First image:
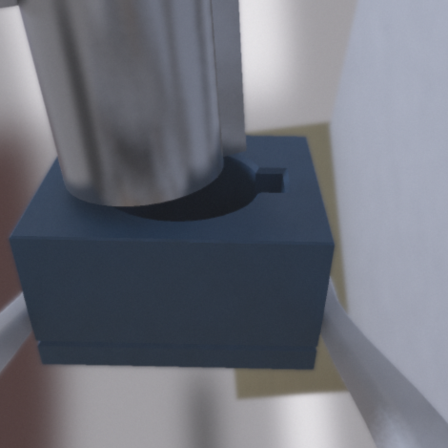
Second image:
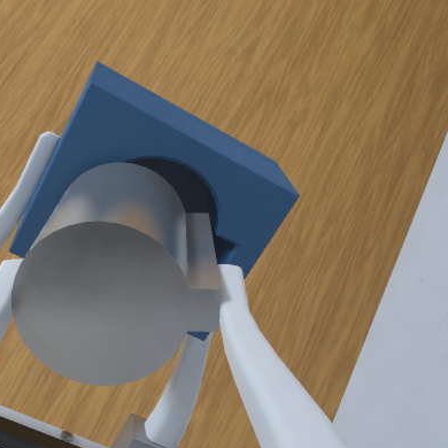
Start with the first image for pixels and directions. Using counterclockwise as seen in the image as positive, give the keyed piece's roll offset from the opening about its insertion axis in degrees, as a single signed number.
27.6
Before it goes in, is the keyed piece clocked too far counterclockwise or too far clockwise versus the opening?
counterclockwise
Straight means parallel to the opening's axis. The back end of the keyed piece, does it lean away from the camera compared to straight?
Yes
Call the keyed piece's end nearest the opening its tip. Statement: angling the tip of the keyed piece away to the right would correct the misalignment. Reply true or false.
false
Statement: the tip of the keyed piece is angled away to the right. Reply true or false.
true
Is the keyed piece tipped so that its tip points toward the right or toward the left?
Its tip points toward the right.
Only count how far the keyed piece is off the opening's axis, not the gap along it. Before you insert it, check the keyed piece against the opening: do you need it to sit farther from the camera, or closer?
Farther
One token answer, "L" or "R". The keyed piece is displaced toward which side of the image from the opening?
L
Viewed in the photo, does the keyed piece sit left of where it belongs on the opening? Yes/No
Yes
